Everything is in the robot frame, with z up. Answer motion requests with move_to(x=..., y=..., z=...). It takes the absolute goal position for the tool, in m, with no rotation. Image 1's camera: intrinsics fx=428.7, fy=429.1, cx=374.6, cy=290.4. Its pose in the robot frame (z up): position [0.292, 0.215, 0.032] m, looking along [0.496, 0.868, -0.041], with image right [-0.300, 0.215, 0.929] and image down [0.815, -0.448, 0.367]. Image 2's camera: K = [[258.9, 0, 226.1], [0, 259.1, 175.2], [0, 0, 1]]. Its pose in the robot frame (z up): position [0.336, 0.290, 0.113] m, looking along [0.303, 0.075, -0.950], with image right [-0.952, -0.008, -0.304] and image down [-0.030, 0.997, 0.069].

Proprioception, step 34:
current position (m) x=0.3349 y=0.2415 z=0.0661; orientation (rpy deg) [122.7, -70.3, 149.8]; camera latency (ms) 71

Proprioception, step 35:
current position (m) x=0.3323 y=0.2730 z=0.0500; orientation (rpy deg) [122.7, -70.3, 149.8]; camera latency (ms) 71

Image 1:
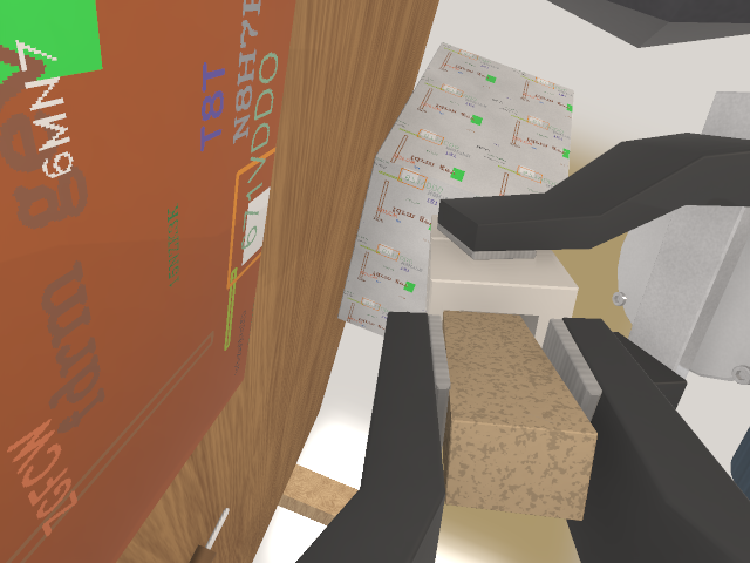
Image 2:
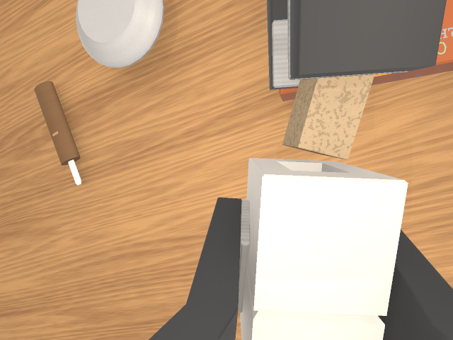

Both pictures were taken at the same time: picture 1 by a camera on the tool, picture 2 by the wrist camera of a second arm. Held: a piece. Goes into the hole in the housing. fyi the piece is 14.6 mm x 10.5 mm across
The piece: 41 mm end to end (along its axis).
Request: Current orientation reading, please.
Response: [122.7, -70.3, 149.8]

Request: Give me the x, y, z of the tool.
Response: x=0.3323 y=0.2730 z=0.0500

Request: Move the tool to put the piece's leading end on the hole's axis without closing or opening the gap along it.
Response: move_to(x=0.3324, y=0.2733, z=0.0540)
